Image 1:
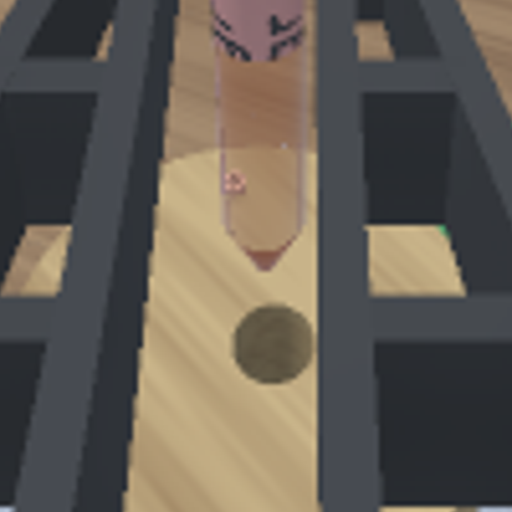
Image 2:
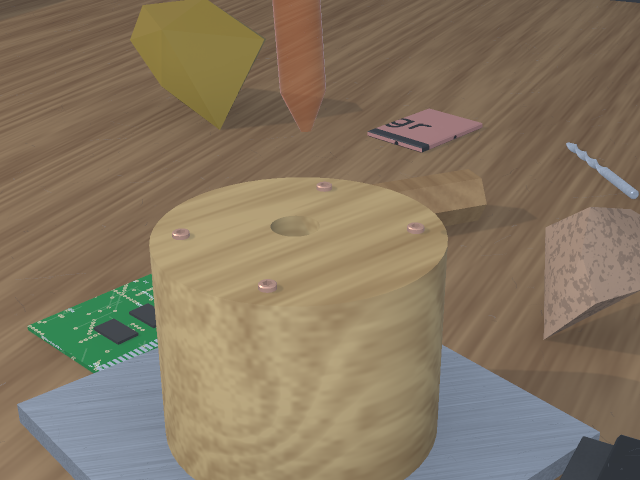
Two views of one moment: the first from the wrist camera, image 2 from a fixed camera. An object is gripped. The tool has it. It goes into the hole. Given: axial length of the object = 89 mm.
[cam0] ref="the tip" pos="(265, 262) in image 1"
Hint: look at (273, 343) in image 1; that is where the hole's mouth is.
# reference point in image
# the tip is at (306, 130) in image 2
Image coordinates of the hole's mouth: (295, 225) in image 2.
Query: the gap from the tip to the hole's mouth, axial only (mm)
26 mm
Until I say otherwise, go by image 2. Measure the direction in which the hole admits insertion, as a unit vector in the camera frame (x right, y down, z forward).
[0.00, 0.90, 0.44]
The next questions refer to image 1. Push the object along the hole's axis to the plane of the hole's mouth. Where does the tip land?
(272, 362)
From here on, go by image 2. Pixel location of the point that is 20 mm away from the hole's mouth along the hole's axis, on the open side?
(294, 152)
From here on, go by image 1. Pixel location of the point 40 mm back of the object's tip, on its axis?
(259, 52)
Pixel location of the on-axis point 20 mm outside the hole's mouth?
(268, 266)
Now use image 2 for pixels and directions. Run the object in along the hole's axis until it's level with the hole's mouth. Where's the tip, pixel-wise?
(307, 226)
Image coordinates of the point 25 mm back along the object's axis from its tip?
(298, 27)
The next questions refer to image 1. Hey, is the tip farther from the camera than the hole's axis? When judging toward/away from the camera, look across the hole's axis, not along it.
No
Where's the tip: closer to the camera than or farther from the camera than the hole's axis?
Closer
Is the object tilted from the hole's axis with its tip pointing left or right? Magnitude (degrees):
Left, 2 degrees
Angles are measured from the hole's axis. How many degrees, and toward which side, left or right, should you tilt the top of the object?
2 degrees, left
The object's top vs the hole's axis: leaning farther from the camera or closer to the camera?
Farther
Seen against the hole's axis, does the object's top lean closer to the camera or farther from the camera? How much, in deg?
Farther, 3 degrees
